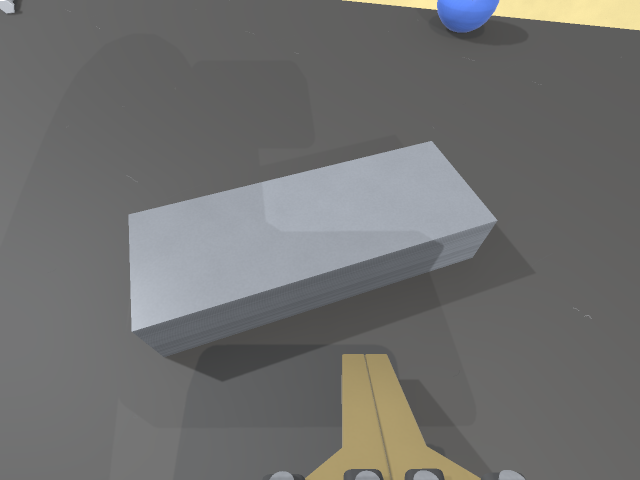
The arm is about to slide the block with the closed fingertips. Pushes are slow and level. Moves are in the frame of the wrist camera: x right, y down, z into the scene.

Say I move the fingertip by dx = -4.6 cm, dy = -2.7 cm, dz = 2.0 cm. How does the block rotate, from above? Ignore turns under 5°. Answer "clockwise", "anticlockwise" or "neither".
clockwise
